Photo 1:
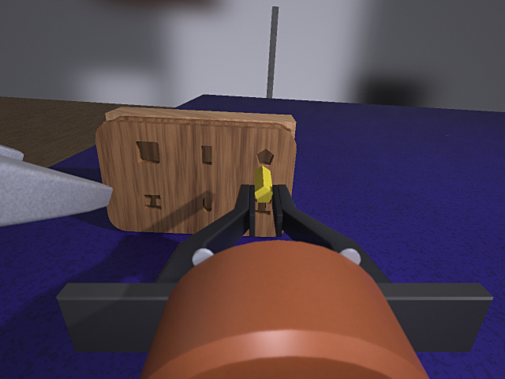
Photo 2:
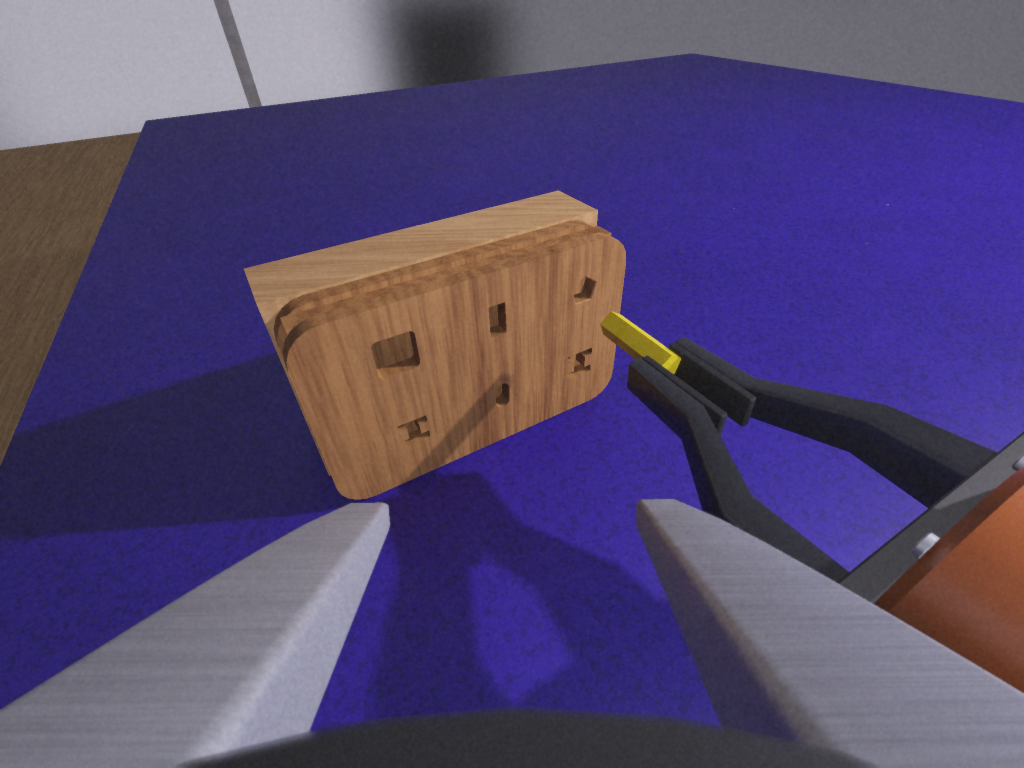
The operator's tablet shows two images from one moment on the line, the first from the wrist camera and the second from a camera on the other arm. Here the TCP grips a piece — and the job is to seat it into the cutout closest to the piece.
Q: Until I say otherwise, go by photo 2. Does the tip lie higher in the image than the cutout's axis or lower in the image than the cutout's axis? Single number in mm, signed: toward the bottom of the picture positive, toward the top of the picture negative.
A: 4
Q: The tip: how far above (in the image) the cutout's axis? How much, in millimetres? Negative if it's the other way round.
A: -4
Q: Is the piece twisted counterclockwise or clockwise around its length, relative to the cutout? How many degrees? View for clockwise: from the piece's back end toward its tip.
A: counterclockwise, 3°
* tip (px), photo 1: (262,173)
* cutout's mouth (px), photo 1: (265,158)
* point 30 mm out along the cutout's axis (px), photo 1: (267,175)
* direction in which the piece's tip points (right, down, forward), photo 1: [0.01, -0.42, 0.91]
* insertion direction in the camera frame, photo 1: [0.00, -0.41, 0.91]
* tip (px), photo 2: (610,322)
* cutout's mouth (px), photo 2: (584,290)
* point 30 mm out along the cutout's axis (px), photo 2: (637,327)
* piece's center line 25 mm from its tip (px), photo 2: (659,359)
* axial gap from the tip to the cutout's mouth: 19 mm
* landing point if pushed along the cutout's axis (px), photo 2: (578,300)
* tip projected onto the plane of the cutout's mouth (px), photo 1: (261,162)
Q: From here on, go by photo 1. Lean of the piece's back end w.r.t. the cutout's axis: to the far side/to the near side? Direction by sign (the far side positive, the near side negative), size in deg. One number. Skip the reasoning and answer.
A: 1
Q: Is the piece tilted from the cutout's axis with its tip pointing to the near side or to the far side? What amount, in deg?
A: near side, 1°
